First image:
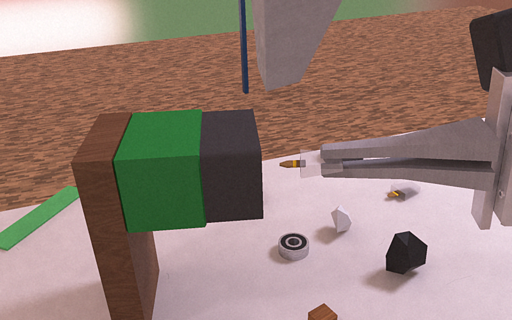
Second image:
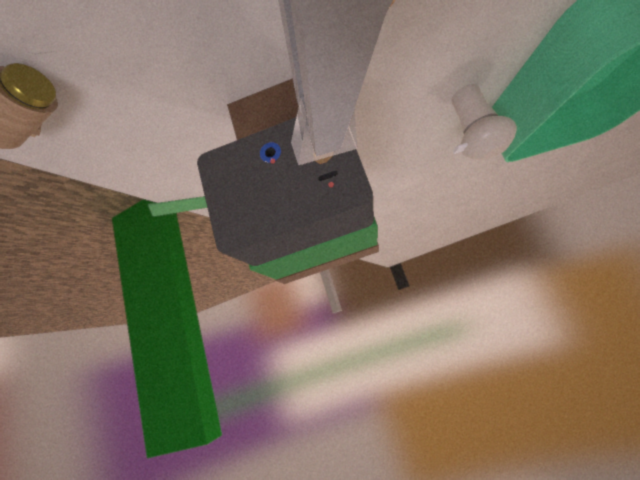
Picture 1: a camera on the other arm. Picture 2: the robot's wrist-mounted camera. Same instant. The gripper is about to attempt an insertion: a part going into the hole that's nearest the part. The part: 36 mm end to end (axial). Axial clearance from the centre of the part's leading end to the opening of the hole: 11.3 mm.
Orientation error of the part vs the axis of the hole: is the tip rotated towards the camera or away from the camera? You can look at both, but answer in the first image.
away

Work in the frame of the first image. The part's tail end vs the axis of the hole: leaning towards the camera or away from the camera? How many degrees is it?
towards, 10.6 degrees

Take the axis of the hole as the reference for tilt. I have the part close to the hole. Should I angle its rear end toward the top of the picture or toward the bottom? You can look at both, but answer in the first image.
Top

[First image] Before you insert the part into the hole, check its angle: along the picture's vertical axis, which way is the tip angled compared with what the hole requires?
Up
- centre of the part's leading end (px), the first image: (279, 164)
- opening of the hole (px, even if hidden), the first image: (260, 165)
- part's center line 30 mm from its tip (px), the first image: (331, 162)
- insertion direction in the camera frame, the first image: [-1.00, 0.07, -0.06]
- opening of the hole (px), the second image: (327, 175)
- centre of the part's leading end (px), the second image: (323, 162)
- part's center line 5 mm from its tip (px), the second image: (323, 155)
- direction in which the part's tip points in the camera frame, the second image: [-0.02, 0.22, 0.98]
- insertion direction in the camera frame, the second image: [0.17, 0.22, 0.96]
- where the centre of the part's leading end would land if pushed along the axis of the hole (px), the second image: (327, 175)
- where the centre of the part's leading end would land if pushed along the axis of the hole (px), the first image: (260, 165)

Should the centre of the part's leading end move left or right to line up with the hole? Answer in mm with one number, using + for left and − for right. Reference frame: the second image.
-0.1
